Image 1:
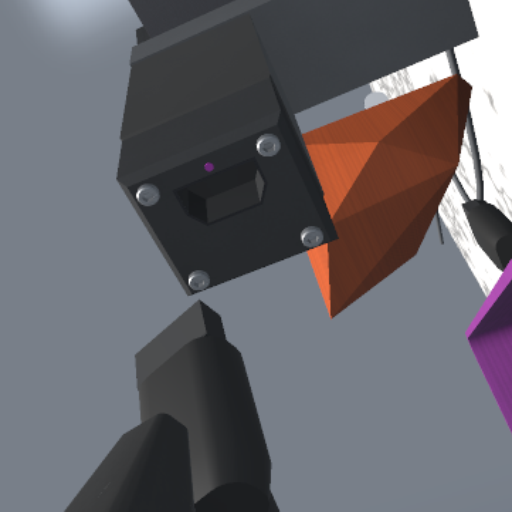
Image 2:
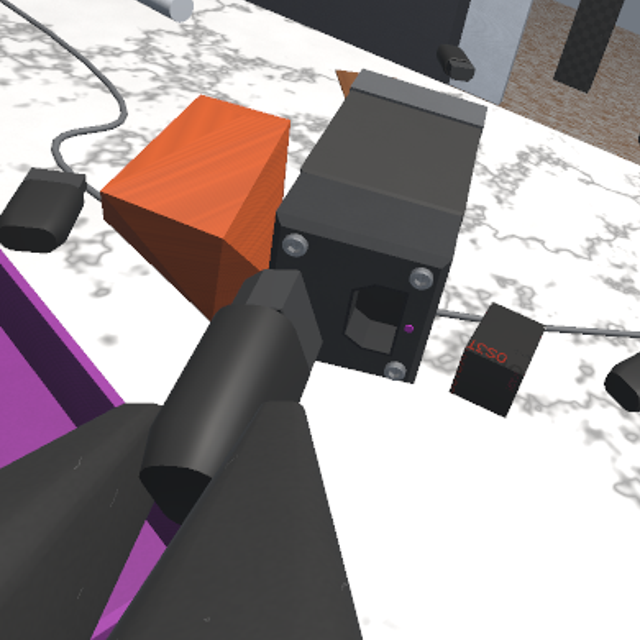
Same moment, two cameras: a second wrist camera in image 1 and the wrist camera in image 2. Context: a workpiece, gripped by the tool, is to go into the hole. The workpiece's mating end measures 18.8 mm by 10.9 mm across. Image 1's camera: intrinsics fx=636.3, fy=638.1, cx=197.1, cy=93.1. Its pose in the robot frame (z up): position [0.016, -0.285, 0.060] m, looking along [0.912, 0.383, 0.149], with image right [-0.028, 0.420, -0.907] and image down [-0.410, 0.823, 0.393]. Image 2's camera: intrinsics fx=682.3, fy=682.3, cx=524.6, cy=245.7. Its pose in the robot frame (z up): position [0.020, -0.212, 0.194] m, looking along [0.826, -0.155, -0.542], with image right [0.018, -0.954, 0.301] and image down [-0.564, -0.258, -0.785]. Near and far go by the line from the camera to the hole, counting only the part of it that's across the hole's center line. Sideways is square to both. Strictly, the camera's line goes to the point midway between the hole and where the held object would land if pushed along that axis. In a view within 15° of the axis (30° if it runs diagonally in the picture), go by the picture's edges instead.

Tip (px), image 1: (184, 339)
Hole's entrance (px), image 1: (224, 194)
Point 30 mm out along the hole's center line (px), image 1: (235, 285)
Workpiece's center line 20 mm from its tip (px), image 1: (198, 419)
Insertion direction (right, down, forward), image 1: [-0.03, -0.42, 0.91]
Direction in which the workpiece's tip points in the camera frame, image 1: [-0.14, -0.37, 0.92]
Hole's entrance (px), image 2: (373, 319)
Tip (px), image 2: (283, 305)
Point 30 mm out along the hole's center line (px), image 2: (340, 419)
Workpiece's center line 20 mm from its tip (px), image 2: (242, 392)
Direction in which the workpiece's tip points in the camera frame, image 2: [0.07, -0.65, 0.76]
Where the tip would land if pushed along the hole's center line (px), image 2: (317, 240)
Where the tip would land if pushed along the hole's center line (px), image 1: (183, 269)
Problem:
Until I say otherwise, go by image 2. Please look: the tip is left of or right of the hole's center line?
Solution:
Left
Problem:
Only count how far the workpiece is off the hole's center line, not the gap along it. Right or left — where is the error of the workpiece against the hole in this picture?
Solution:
Left
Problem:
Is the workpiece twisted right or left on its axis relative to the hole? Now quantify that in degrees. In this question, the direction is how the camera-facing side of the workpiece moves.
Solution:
18° left
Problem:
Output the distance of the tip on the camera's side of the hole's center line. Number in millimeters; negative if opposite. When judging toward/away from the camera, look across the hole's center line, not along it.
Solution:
+15.4
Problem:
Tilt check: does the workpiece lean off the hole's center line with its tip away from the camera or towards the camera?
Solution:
Towards
